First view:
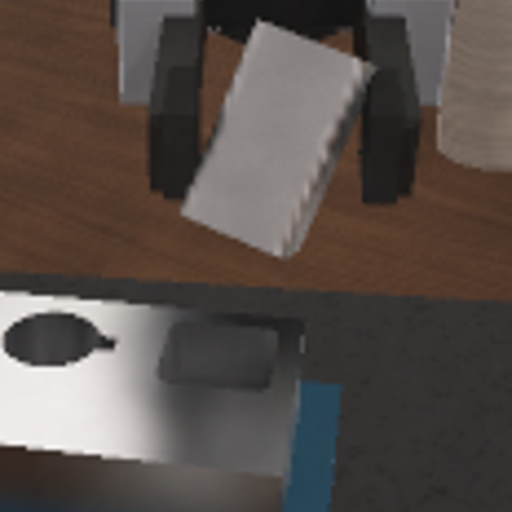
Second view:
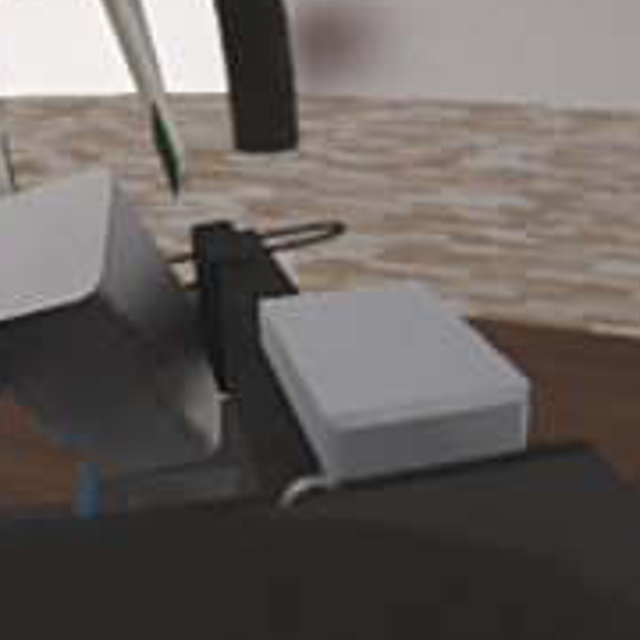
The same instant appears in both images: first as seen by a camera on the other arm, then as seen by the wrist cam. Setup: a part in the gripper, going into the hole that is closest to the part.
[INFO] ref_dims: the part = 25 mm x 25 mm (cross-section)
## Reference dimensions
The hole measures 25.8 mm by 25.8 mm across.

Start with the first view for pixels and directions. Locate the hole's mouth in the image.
(218, 354)
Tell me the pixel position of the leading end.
(240, 231)
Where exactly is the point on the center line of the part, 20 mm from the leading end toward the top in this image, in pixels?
(276, 145)
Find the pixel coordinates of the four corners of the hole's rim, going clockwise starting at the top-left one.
(172, 319), (280, 329), (269, 393), (152, 381)
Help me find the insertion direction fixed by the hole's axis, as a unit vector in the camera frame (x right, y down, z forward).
[0.04, 0.83, 0.55]
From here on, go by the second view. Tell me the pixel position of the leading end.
(152, 405)
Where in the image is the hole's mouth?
(184, 511)
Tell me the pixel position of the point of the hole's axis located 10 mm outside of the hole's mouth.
(180, 470)
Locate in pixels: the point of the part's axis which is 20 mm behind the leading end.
(100, 339)
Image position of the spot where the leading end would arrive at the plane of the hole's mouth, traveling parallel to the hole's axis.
(167, 533)
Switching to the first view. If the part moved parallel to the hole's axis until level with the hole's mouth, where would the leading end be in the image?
(236, 341)
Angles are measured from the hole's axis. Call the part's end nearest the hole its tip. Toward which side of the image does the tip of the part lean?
Left
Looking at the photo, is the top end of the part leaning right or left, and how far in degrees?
Right, 21°
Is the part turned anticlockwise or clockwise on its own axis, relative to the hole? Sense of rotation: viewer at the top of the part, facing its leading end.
Clockwise
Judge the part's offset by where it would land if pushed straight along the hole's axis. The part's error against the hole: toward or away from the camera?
Away
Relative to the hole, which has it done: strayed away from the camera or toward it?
away
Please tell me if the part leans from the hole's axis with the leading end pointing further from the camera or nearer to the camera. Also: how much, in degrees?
Nearer, 20 degrees
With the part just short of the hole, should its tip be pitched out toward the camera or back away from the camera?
Back away from the camera
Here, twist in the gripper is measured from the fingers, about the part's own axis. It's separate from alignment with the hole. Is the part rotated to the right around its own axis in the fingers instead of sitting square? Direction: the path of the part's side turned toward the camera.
No
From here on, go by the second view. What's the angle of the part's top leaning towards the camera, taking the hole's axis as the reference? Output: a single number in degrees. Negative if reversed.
+21
